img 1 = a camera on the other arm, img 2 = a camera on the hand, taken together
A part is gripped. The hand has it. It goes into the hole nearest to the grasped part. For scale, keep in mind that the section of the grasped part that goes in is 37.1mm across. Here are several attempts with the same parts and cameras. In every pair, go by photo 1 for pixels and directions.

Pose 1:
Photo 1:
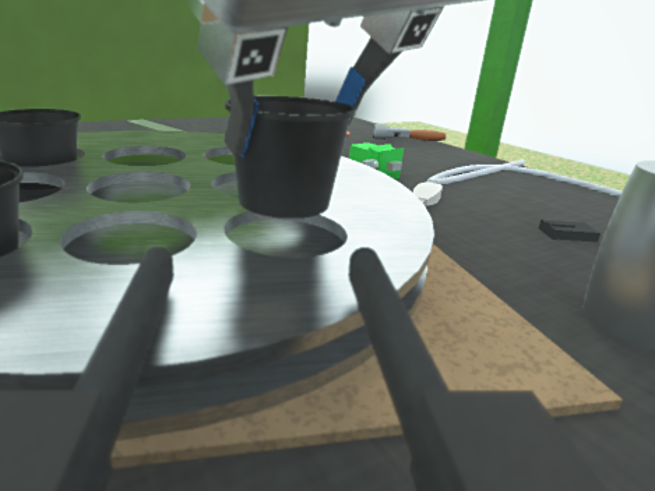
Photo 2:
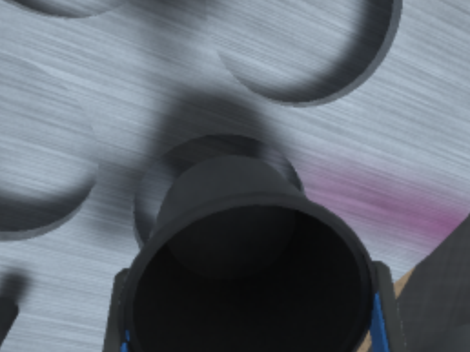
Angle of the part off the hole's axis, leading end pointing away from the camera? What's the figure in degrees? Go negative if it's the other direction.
0
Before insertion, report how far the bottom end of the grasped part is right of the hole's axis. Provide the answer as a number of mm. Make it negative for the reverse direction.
-2
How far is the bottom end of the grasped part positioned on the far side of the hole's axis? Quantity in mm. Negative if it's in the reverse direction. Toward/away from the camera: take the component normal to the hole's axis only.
4
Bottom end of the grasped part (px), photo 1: (283, 201)
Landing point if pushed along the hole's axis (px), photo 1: (282, 225)

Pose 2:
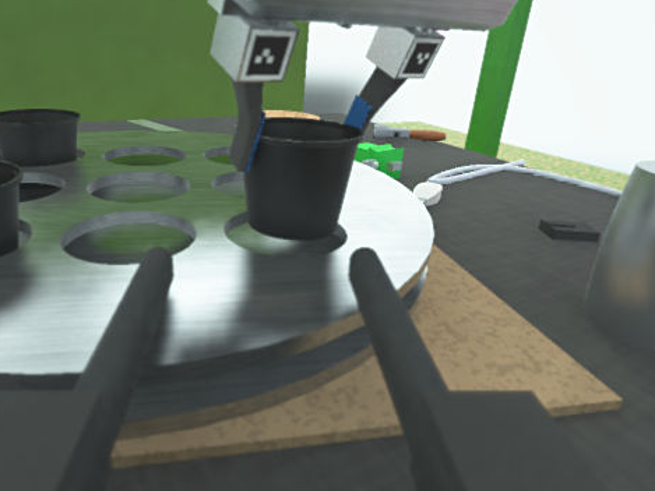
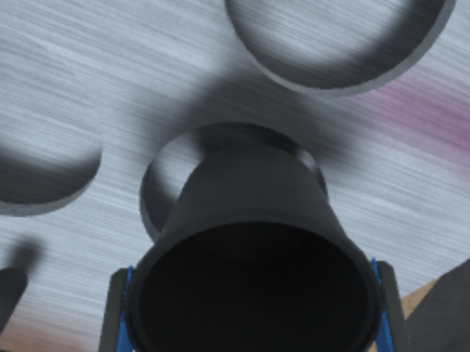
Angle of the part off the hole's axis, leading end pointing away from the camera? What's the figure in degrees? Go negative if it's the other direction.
0
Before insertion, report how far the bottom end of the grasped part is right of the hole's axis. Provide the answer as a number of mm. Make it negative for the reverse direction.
3
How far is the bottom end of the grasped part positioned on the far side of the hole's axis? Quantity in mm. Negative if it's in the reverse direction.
4
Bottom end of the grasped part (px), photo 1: (292, 222)
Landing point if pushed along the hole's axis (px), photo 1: (291, 226)

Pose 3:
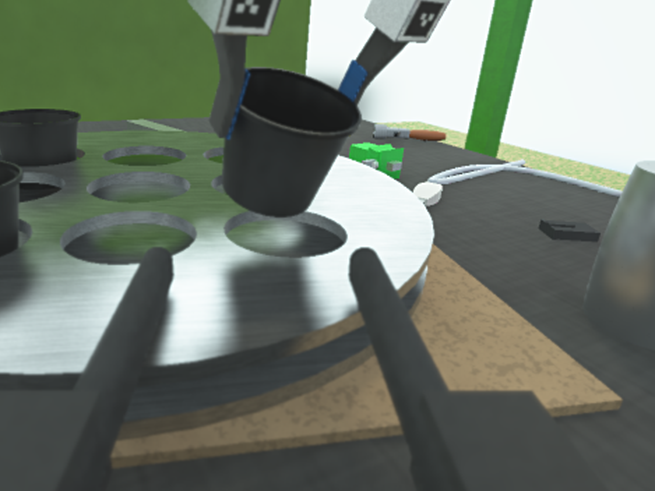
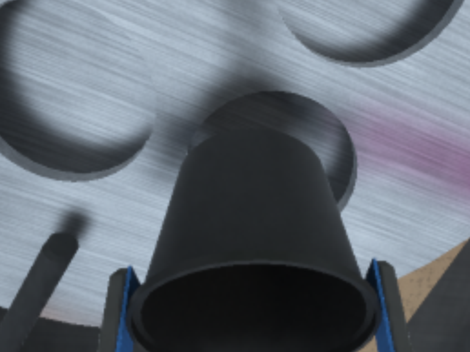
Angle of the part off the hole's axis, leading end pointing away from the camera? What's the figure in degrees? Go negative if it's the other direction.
16
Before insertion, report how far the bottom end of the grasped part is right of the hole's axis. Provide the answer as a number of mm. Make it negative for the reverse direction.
-8
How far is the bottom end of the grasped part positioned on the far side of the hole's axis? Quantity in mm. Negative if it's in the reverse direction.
1
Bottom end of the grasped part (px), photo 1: (267, 187)
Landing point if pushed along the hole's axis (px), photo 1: (265, 227)
